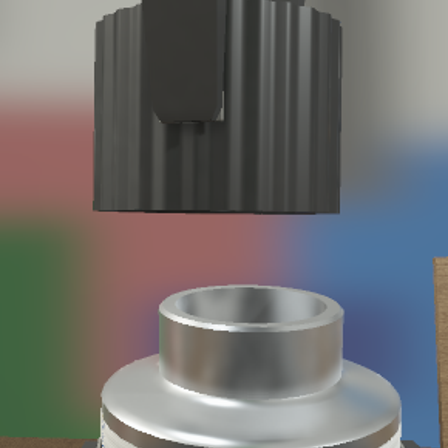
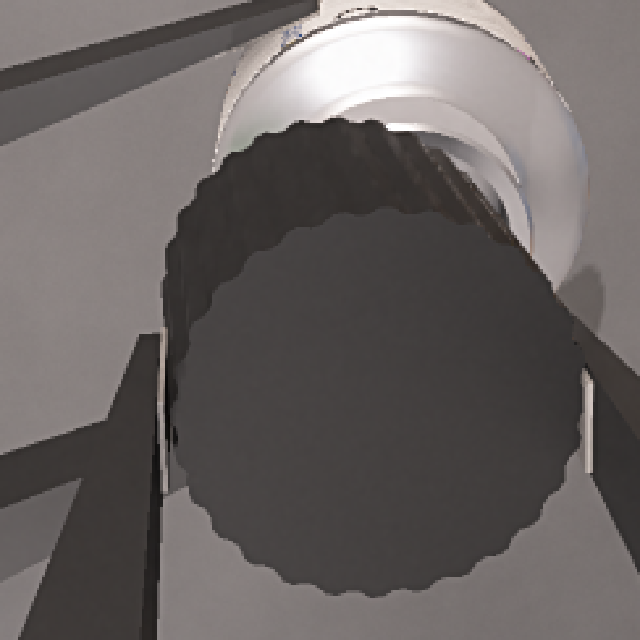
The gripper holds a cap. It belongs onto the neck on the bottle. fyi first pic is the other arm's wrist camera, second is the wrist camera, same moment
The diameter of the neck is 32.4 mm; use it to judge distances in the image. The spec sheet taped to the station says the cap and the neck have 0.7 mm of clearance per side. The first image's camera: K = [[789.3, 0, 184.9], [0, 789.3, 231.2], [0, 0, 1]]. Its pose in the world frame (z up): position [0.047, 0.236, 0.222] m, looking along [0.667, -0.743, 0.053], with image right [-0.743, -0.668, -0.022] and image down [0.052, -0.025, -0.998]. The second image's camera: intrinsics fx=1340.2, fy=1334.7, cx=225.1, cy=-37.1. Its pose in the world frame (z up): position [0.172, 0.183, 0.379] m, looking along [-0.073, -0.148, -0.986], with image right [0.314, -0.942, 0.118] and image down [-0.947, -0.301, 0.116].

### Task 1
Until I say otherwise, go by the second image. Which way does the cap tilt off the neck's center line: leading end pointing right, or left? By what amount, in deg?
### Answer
Left, 8°
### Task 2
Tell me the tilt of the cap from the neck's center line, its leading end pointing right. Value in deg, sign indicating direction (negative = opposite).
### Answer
-8
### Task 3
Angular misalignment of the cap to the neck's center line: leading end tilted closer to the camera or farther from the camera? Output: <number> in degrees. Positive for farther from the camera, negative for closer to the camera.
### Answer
2
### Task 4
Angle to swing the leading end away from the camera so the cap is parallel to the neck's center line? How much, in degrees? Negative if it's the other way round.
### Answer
-2
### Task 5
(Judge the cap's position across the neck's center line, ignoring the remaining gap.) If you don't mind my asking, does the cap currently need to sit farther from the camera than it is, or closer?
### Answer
farther
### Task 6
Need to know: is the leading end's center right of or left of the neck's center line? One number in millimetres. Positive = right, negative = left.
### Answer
-9.5
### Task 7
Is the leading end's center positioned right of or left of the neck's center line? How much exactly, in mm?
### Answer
Left, 9.5 mm
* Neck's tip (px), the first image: (250,303)
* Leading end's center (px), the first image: (215,212)
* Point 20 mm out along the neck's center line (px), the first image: (252,190)
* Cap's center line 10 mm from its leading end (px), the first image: (216,151)
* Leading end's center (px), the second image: (333,281)
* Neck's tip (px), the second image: (407,244)
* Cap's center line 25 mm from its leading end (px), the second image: (372,385)
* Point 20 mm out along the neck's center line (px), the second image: (421,318)
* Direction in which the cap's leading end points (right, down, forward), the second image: [-0.07, -0.17, 0.98]
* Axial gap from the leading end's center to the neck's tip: 17.2 mm
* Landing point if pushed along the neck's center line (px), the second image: (330,221)
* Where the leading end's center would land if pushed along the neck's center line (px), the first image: (214,315)
